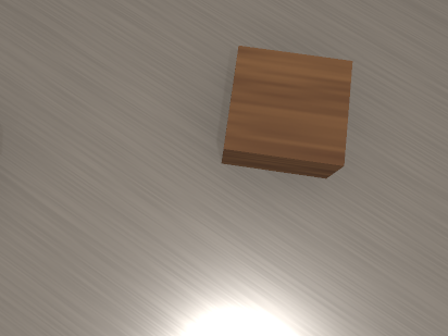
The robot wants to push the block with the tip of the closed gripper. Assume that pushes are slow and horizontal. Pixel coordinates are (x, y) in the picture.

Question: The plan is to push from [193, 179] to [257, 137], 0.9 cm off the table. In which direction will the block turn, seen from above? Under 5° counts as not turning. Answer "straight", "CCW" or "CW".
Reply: straight
